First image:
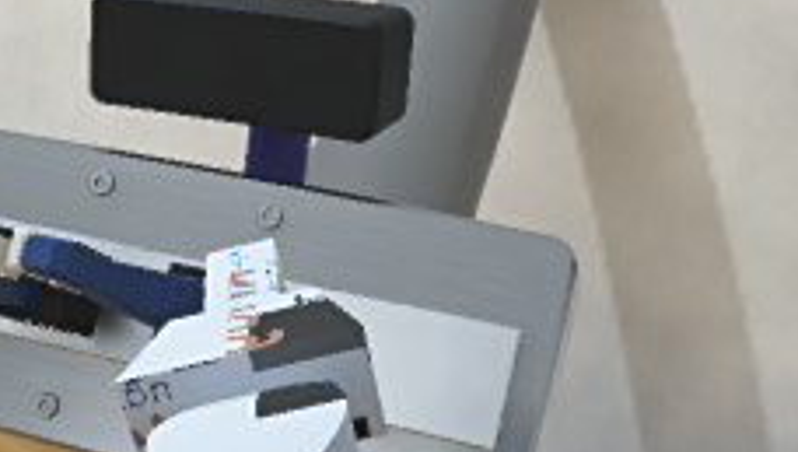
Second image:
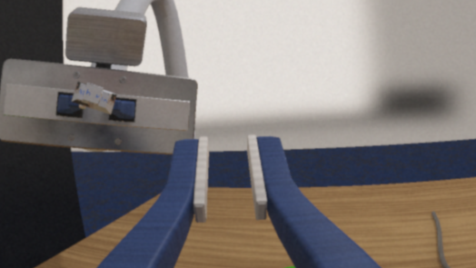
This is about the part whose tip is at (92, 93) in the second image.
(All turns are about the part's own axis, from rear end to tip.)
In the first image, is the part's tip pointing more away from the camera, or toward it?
Away

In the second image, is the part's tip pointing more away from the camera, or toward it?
Toward

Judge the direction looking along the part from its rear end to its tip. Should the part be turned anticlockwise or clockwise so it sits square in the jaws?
Clockwise
